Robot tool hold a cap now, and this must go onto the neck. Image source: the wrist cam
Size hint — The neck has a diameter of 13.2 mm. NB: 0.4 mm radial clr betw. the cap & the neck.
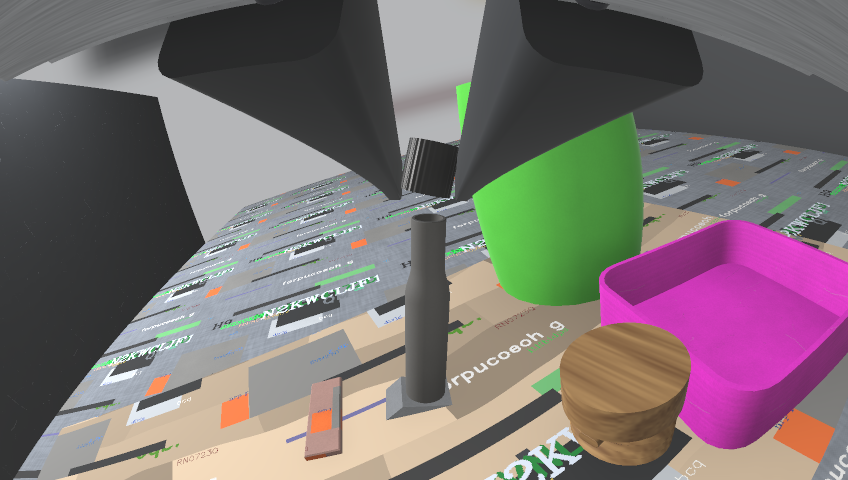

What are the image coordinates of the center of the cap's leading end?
(424, 192)
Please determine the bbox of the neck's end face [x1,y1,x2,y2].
[411, 213, 446, 222]
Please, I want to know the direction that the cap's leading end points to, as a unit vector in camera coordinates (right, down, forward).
[-0.21, 0.96, 0.18]
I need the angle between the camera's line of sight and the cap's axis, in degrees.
86.2°
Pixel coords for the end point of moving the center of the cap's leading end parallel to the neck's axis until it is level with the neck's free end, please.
(424, 215)
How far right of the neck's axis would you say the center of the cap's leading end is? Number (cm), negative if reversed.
-0.2
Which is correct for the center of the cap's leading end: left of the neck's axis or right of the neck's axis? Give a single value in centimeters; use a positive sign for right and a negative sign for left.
-0.2
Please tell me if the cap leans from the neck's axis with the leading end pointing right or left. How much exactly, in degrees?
left, 11.1°
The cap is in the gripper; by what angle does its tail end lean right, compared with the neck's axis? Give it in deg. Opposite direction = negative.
11.1
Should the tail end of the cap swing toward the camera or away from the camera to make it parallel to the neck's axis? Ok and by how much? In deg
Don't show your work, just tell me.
toward, 7.7°
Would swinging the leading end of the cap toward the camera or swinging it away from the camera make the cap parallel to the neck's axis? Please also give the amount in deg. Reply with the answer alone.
away, 7.7°
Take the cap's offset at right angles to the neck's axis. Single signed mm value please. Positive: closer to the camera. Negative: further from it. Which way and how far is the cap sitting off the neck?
-3
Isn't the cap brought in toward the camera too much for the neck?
No
